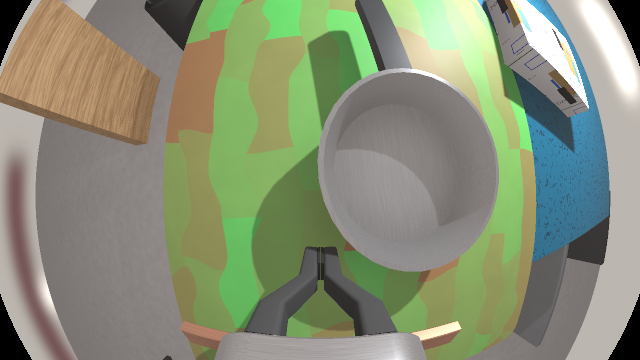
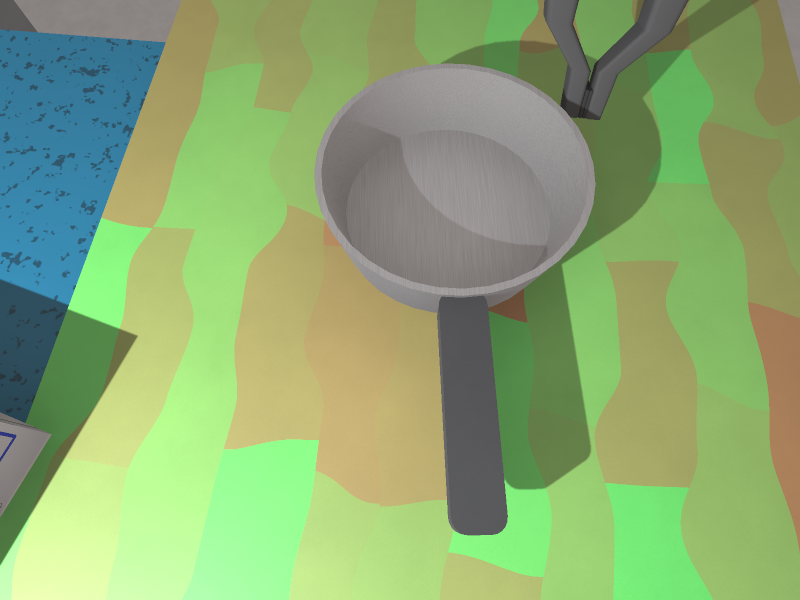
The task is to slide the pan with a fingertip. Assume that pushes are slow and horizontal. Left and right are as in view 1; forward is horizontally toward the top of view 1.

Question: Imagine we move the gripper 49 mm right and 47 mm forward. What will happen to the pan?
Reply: It slides along with almost no turn.

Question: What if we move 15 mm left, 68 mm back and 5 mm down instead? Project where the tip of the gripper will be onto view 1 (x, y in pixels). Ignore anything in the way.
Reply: (301, 331)
